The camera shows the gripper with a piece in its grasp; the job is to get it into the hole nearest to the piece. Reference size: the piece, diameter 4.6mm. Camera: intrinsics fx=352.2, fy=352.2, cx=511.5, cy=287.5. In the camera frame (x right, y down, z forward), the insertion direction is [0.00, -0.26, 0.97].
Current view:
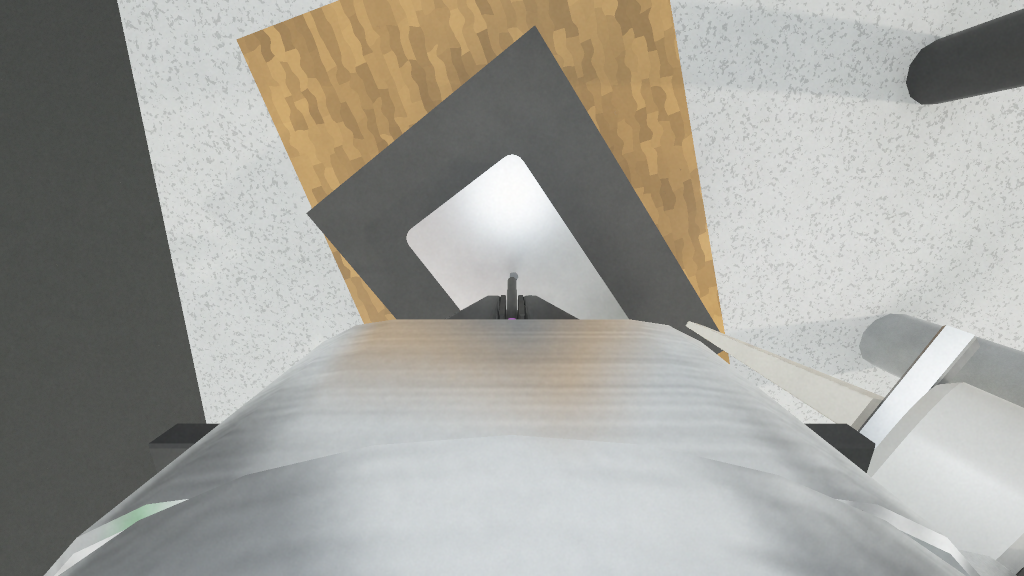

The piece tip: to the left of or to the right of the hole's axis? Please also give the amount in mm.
1.0 mm left
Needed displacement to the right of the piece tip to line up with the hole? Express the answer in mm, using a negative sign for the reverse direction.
1.0
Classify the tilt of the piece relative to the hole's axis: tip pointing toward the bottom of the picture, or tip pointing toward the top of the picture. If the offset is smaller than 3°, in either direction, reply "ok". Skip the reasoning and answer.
ok
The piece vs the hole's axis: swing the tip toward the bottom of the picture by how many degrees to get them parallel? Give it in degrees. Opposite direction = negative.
0
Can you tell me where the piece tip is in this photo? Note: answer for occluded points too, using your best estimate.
(512, 280)
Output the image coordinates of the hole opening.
(513, 276)
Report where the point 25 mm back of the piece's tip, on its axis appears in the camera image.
(512, 293)
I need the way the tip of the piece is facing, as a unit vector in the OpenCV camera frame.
[0.00, -0.26, 0.97]
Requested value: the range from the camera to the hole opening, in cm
20.0 cm
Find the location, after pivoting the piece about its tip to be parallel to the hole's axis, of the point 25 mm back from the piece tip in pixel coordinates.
(512, 293)
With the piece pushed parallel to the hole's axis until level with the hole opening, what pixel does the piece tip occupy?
(512, 275)
